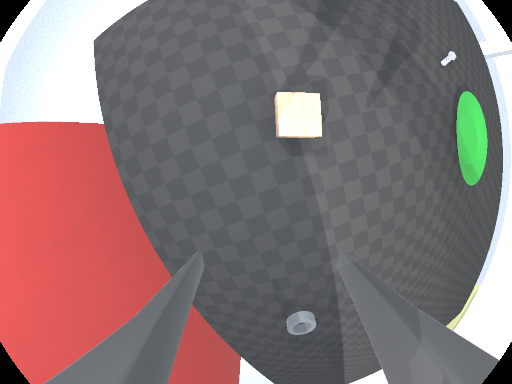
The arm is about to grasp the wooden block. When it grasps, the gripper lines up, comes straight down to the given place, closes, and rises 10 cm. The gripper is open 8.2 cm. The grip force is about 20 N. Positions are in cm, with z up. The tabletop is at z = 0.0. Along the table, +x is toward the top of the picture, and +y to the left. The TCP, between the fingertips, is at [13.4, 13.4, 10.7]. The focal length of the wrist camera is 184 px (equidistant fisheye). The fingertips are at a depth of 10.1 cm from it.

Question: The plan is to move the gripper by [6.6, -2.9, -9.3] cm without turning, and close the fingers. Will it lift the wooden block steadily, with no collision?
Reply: No

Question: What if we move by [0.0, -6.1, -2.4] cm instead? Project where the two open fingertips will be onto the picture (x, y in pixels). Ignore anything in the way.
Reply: [298, 240] and [389, 234]

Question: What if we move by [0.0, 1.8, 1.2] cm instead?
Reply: [167, 268] and [315, 273]

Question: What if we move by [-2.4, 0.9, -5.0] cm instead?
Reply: [210, 249] and [303, 250]

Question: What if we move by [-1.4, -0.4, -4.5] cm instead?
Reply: [223, 242] and [319, 242]
